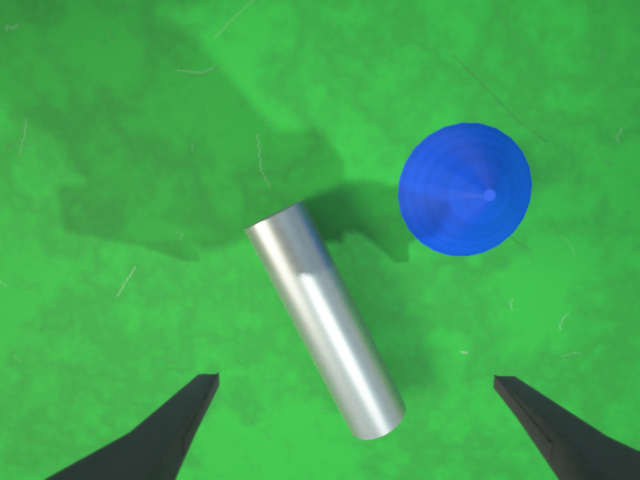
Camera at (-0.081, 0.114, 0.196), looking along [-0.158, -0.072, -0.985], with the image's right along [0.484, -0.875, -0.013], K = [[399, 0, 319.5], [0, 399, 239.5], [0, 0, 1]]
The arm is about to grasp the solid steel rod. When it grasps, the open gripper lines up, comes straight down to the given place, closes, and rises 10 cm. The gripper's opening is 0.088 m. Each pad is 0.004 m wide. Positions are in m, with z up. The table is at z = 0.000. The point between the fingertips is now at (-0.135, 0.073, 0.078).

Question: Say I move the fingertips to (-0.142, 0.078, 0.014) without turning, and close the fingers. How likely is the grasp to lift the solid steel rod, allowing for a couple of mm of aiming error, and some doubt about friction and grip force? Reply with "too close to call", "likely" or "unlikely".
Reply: too close to call
